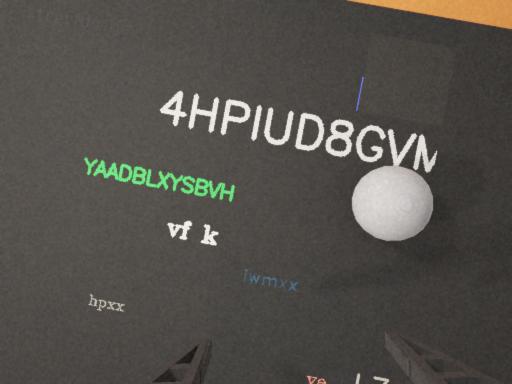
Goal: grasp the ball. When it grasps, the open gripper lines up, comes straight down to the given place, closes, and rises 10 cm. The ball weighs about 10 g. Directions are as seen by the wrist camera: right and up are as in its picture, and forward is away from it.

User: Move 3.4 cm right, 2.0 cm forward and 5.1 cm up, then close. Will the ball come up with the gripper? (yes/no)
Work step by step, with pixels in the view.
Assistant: Open fingertips: (296, 203) and (445, 196)
Their height above the table: 1.8 cm
Way in: clear.
The fingers overlap it by 1.4 cm from their tips.
Width at the pads: 3.1 cm
Once gripped, the pads press on it about 10° from head-on.
Weight: about 10 g
Center of mass: (391, 203), 0.2 cm horizontally from the middle of where it's gripped
The pads can hold that.
Answer: yes

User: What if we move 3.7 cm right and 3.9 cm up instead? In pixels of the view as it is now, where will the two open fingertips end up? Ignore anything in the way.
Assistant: (312, 240) and (486, 233)

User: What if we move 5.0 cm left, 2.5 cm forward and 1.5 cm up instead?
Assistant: (106, 286) and (248, 280)

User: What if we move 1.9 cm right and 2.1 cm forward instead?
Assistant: (263, 323) and (411, 317)

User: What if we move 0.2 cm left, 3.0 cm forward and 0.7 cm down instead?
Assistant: (217, 330) and (355, 324)
